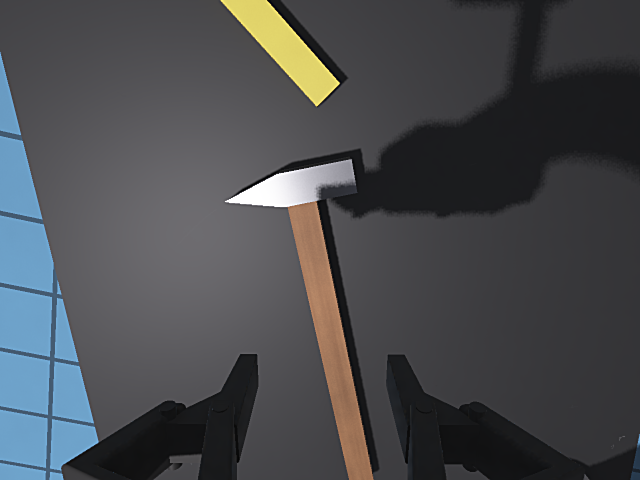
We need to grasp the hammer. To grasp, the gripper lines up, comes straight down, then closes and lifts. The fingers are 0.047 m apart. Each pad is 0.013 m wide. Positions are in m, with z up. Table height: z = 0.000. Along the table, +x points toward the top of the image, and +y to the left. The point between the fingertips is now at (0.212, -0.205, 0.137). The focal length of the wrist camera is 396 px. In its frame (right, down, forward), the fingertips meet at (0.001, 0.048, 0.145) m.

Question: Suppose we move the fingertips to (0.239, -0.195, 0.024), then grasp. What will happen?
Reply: The fingers miss it, and close on air.

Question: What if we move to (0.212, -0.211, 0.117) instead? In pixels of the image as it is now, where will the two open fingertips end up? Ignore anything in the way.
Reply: (278, 340) and (391, 341)

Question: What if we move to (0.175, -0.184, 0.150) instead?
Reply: (197, 479) and (327, 479)

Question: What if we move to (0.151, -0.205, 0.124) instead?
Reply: (268, 472) and (375, 473)

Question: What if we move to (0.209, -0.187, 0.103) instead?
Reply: (228, 331) and (332, 331)
